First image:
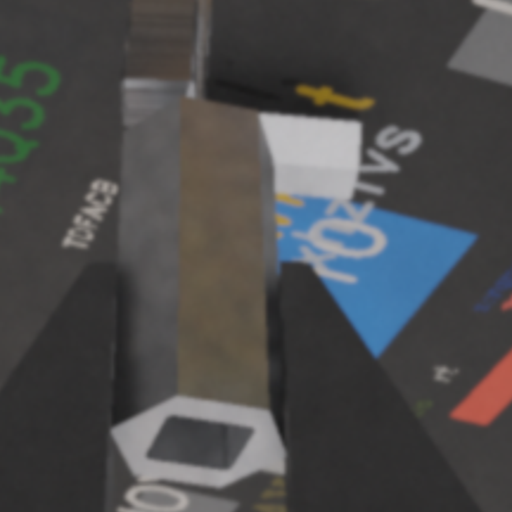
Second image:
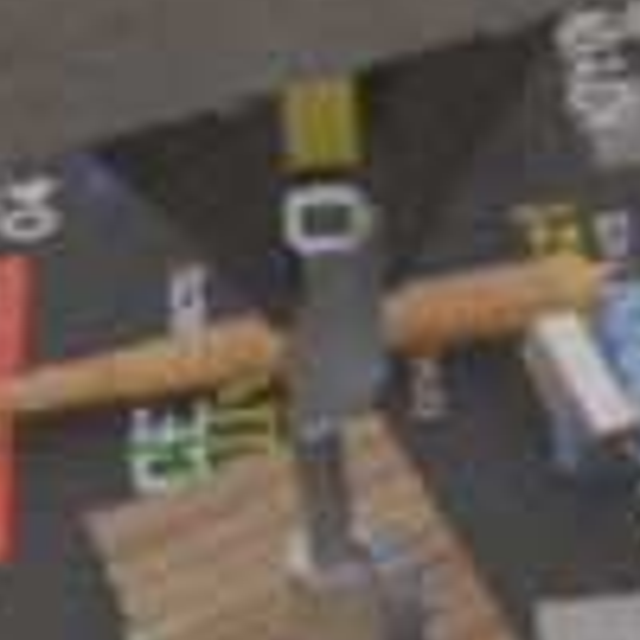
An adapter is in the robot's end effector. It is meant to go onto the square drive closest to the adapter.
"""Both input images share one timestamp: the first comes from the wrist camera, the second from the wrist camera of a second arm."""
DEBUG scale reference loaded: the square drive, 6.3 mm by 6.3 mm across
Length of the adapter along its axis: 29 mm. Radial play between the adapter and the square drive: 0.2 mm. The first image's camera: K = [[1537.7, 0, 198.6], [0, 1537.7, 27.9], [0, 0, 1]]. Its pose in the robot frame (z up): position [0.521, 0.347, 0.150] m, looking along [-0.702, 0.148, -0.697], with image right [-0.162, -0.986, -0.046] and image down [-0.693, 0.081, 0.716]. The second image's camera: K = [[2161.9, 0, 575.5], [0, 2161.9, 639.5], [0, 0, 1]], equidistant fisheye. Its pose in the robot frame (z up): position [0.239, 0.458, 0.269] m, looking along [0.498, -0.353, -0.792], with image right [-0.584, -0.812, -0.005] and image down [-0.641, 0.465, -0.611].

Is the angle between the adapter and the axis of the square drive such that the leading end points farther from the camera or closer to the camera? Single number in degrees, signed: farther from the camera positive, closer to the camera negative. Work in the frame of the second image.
-1

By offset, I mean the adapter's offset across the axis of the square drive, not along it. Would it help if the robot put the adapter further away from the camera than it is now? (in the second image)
No

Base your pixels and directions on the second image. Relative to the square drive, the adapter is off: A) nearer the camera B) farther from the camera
B

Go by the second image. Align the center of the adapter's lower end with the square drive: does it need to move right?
No

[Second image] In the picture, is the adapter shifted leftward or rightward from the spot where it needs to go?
It's shifted rightward.

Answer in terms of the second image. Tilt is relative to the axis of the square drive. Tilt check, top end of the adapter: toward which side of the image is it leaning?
Right

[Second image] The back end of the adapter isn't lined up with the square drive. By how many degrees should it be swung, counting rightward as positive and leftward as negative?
-3°

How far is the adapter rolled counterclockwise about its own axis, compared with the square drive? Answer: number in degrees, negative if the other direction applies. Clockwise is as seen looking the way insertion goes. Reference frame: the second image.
-17

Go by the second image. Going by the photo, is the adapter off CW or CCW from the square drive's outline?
It's off 17° CW.
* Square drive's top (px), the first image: [157, 108]
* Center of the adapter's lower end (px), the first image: [199, 144]
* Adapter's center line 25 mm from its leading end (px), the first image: [199, 401]
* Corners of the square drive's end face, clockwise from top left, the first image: [126, 87], [187, 89], [188, 129], [128, 127]
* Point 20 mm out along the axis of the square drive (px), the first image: [141, 299]
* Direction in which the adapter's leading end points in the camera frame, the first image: [0.00, -0.72, 0.70]
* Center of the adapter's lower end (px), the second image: [335, 383]
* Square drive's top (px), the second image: [311, 413]
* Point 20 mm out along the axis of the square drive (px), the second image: [296, 305]
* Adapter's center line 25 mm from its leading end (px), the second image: [326, 240]
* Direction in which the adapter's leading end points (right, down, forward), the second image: [-0.04, 0.63, 0.78]
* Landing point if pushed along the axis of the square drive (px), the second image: [338, 403]
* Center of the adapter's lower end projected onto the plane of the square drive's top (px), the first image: [201, 109]

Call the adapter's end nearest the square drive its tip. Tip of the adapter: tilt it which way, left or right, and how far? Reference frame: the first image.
3° to the right

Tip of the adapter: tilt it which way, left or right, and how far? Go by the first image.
3° to the right
